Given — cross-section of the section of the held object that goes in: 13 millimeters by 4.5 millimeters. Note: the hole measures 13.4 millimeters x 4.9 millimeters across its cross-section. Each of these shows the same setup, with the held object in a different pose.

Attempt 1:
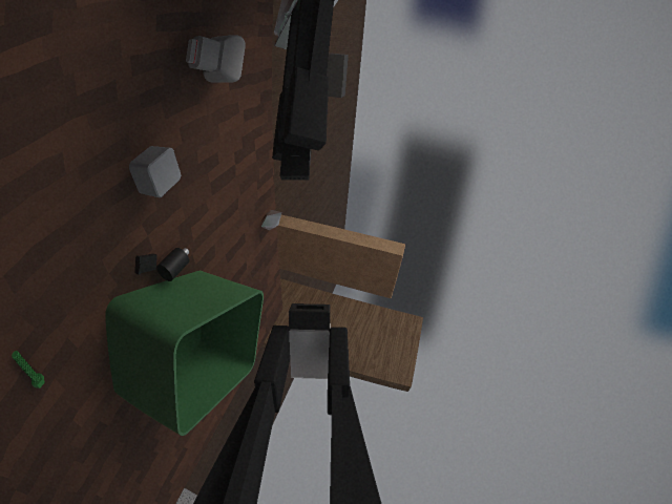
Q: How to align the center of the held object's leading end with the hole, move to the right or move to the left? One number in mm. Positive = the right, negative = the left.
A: 7.2

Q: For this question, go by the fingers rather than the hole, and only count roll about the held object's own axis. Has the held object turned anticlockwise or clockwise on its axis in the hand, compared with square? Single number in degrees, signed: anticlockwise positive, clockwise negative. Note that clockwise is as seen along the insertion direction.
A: -26

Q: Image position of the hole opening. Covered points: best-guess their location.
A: [309, 307]

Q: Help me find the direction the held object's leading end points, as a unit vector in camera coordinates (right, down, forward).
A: [-0.02, 0.98, -0.19]

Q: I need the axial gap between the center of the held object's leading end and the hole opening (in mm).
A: 60.8

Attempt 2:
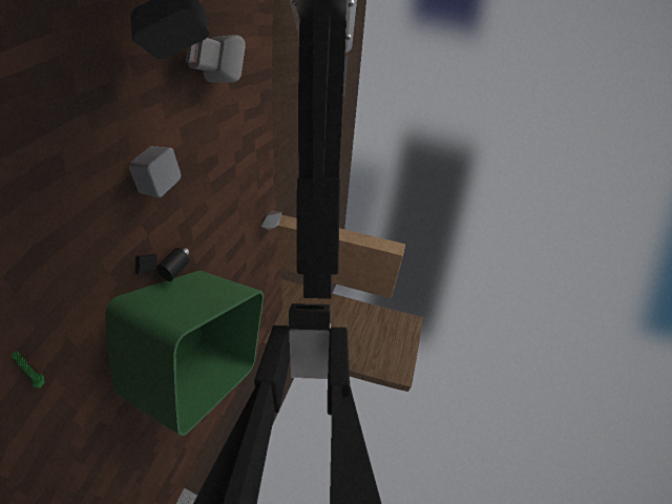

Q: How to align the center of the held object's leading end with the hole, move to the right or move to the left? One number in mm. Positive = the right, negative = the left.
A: -3.7

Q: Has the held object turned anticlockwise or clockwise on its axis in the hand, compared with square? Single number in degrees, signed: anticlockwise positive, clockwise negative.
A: -3

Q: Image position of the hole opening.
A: [309, 307]

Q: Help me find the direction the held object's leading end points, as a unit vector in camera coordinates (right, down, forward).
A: [-0.01, 1.00, 0.07]

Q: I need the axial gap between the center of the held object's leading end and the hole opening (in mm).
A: 5.2

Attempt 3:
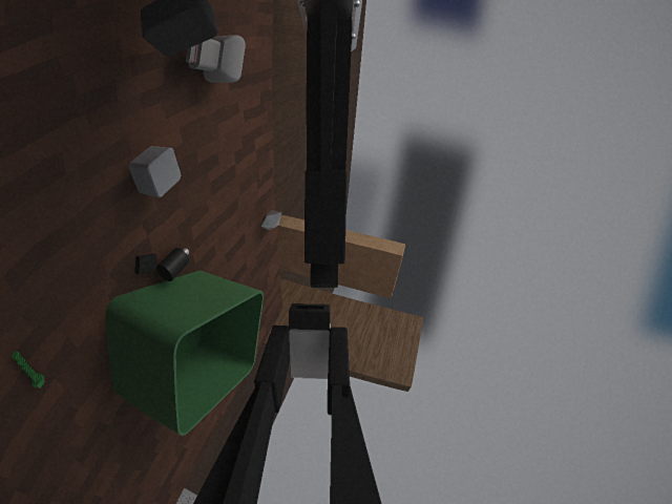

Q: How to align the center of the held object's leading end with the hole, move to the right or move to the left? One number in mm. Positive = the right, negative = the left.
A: -6.8

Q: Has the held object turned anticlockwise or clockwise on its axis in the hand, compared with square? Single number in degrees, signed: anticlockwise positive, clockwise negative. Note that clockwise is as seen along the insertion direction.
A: 0

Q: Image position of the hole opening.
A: [309, 307]

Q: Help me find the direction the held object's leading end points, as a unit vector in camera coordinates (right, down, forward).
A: [0.01, 0.92, -0.39]

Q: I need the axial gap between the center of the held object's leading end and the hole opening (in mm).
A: 11.2

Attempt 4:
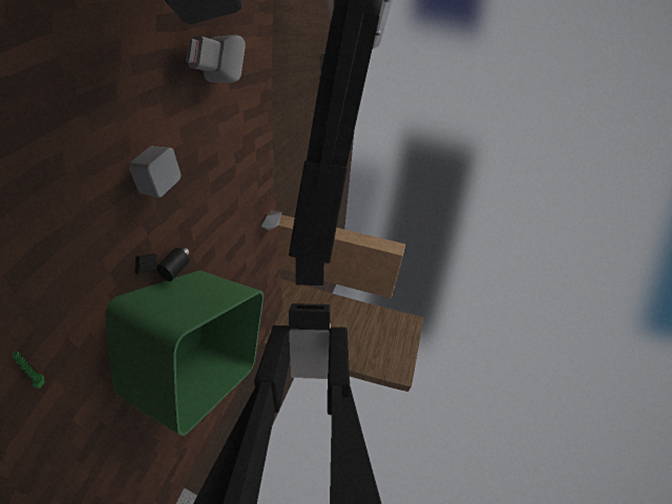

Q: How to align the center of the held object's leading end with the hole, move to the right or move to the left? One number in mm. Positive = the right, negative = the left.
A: 0.0

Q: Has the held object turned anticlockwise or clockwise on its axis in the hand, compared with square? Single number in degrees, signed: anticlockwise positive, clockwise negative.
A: 0

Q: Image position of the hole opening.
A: [309, 307]

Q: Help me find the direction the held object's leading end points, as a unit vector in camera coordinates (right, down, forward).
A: [-0.02, 0.98, 0.17]

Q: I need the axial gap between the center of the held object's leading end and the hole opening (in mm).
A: 11.7

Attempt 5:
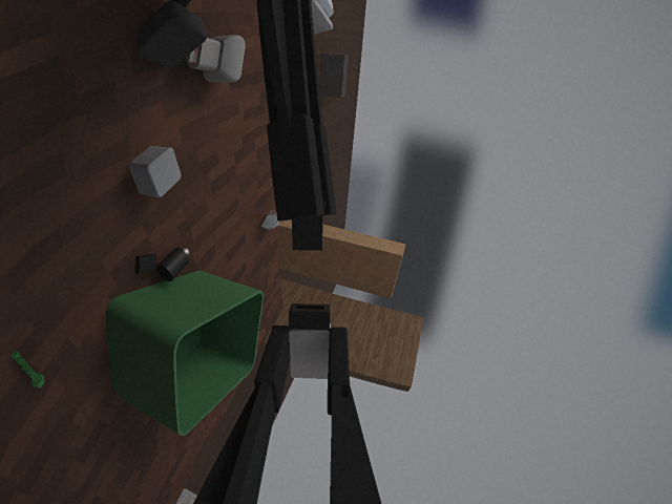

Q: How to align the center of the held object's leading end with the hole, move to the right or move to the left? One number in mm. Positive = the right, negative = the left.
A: 0.9

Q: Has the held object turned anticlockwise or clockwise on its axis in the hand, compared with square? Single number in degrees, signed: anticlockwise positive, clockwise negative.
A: 17

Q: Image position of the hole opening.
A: [309, 307]

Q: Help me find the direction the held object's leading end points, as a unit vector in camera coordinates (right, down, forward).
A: [-0.02, 0.97, 0.22]

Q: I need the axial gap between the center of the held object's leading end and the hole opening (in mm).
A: 29.5

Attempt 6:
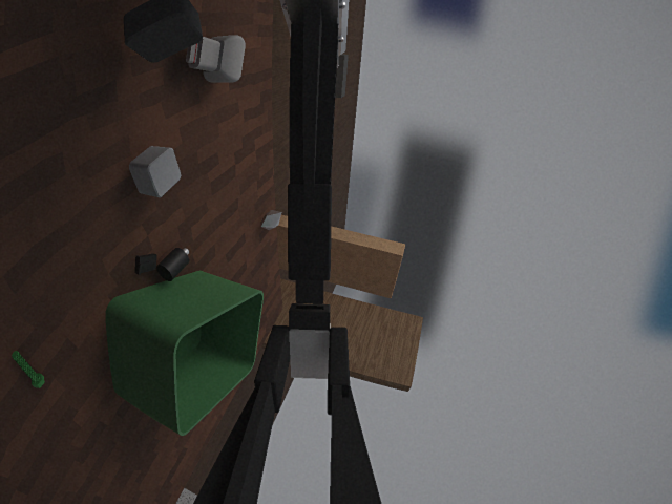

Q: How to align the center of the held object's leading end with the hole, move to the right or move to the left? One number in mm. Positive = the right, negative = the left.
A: 0.0

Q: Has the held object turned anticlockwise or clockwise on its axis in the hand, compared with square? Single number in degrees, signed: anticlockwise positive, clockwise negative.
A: 0

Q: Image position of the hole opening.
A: [309, 307]

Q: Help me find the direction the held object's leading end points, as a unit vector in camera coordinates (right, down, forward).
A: [-0.02, 0.98, 0.17]

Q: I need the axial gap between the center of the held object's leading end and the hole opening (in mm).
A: 2.6

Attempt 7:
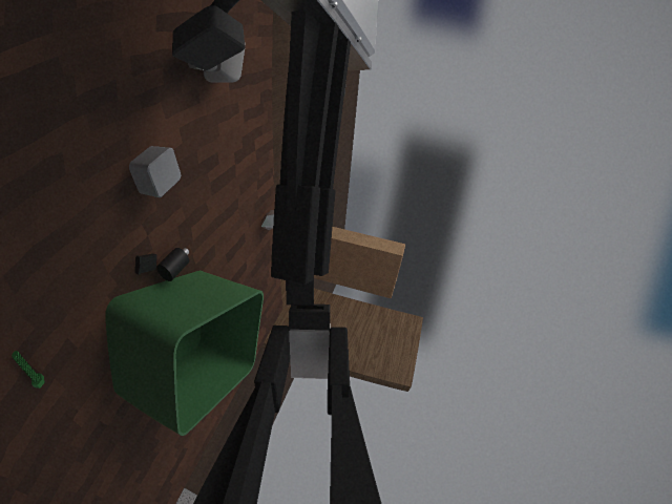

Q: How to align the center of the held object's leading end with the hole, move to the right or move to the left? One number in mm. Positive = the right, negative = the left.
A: 4.6

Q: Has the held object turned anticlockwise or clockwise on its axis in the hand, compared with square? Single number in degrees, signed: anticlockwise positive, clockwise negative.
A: 24

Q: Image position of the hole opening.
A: [309, 307]

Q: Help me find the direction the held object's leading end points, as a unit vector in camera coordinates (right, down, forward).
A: [0.00, 1.00, 0.08]

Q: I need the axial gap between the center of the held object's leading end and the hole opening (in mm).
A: 1.8

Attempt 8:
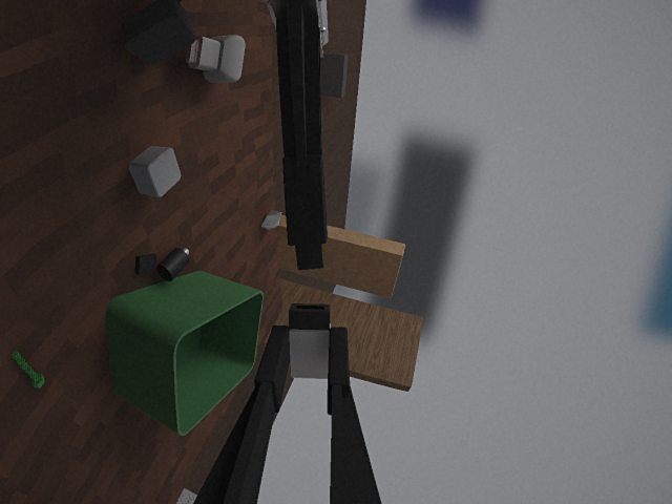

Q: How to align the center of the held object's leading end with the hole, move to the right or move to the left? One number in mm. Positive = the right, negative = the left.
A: -0.6

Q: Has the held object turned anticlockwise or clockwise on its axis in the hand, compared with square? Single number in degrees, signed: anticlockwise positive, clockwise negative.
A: 0

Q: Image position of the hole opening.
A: [309, 307]

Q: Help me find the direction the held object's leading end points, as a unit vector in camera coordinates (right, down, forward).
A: [0.09, 0.98, 0.17]

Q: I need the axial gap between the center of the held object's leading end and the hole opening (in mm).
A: 16.2
